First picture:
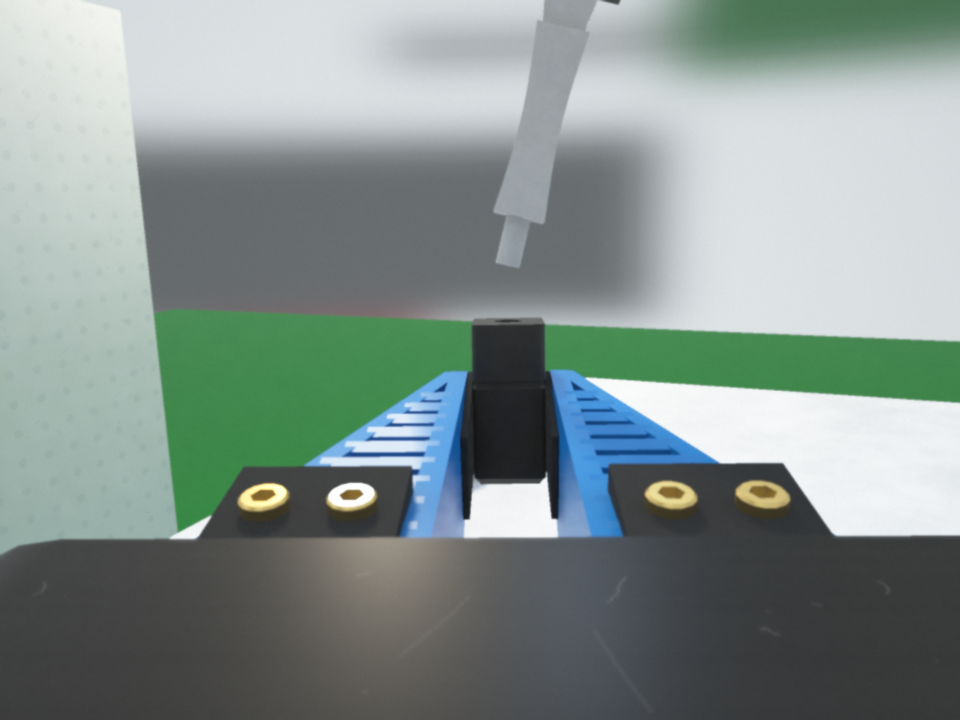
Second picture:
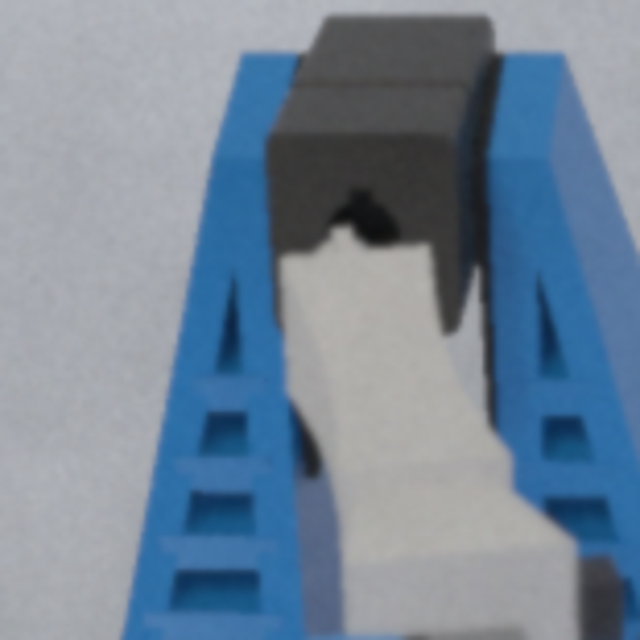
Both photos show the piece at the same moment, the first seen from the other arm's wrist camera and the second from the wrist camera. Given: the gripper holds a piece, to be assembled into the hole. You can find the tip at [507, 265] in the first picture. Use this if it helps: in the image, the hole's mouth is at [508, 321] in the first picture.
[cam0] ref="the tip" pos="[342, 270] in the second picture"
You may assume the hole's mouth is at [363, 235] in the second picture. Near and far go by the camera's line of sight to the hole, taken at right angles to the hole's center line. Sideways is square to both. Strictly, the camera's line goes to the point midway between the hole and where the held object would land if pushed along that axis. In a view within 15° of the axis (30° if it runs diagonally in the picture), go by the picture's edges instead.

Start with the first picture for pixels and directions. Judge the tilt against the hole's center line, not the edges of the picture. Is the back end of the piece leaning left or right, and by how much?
Right, 14°
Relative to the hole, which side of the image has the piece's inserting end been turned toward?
Left
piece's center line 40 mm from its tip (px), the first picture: [565, 19]
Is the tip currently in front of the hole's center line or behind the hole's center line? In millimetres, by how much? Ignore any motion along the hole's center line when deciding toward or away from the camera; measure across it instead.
behind, 1.2 mm
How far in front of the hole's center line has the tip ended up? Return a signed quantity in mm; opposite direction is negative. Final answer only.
-1.2
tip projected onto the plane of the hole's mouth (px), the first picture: [508, 320]
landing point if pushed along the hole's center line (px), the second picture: [362, 217]
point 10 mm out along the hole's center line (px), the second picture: [341, 293]
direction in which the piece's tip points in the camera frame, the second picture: [-0.14, -0.45, 0.88]
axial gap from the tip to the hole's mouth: 9.2 mm
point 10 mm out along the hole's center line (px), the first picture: [507, 260]
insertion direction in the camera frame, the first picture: [0.02, 0.99, 0.13]
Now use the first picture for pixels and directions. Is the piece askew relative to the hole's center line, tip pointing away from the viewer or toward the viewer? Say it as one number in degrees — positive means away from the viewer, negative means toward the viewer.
0
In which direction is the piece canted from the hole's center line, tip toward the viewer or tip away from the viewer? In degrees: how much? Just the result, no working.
0°
